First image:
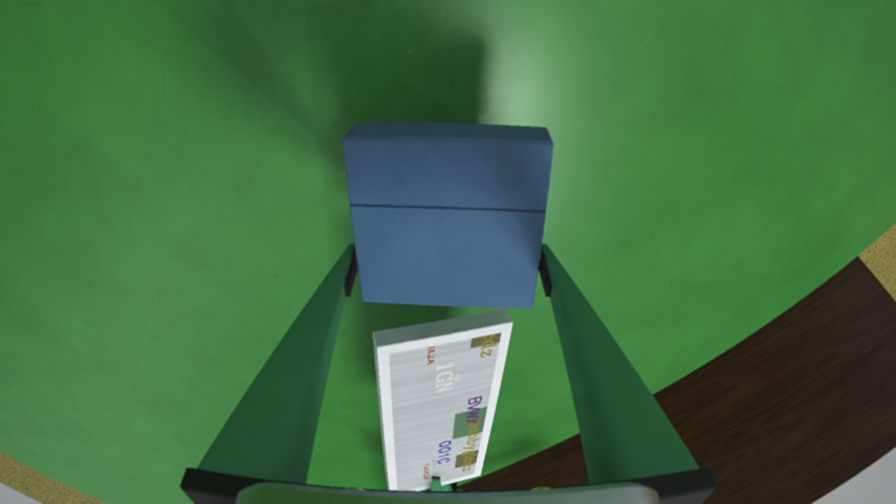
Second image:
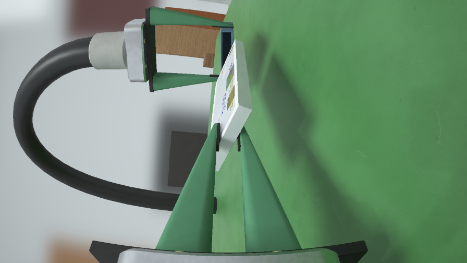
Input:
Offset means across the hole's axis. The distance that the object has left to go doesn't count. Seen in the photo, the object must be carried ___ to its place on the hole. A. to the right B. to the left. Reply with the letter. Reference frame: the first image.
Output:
A
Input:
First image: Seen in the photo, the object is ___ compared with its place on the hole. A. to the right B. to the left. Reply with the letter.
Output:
B
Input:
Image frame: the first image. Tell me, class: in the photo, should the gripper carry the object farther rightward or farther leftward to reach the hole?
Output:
It should carry it farther rightward.
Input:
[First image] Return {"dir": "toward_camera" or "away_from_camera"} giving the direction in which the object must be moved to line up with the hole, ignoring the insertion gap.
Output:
{"dir": "toward_camera"}
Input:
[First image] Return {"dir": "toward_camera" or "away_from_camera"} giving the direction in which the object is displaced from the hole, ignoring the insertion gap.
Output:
{"dir": "away_from_camera"}
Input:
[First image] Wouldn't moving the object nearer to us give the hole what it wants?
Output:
Yes
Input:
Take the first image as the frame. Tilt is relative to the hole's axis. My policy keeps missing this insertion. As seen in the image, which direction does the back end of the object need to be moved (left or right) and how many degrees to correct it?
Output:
Right, 3 degrees
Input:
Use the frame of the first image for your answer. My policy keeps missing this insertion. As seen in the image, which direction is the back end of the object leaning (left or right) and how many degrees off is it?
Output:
Left, 3 degrees
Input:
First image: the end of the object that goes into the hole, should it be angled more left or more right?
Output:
left
